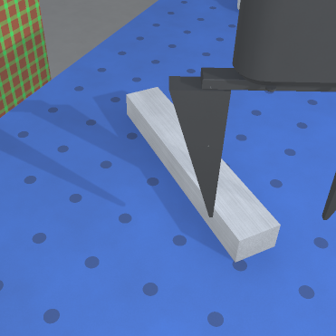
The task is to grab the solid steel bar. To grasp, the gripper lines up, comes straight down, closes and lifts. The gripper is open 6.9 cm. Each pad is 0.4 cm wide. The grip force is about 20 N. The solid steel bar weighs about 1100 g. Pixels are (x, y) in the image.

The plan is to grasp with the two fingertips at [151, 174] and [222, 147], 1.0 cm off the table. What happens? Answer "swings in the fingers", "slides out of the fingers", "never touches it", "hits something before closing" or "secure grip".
secure grip
